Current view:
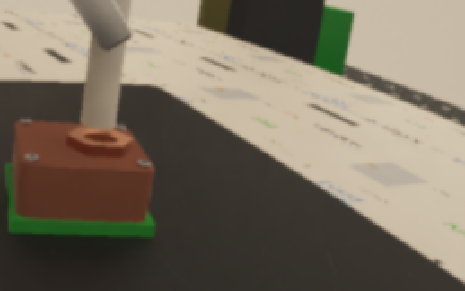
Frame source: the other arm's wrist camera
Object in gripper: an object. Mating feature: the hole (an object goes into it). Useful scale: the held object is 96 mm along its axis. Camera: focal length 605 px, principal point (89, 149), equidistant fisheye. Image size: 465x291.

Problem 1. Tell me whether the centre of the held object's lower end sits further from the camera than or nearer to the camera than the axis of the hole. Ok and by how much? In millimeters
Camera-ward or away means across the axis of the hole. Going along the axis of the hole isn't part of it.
Hard to tell from this view: probably between 11.0 mm nearer and 1.0 mm further. A closer look or another angle would help.
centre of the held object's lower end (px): (97, 123)
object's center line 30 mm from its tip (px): (105, 62)
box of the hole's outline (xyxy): [83, 130, 117, 141]
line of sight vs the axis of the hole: 72 degrees
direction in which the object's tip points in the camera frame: [-0.11, 0.94, 0.32]
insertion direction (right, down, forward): [-0.11, 0.94, 0.32]
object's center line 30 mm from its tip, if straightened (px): (105, 62)
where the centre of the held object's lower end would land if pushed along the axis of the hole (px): (96, 138)
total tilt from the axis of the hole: 0 degrees
